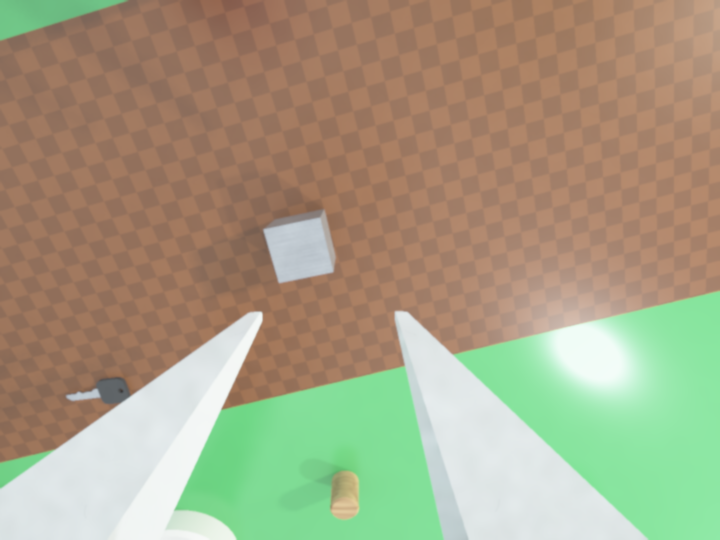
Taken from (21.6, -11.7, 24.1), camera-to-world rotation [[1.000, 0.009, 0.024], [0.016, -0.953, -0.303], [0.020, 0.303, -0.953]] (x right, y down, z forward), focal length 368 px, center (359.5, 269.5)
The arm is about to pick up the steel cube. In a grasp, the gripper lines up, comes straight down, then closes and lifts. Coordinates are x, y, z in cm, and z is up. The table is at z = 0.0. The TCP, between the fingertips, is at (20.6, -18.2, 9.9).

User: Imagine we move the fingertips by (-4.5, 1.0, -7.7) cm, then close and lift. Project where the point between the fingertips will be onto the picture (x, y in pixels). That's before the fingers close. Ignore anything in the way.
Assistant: (261, 247)

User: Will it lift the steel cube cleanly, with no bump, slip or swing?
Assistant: No.
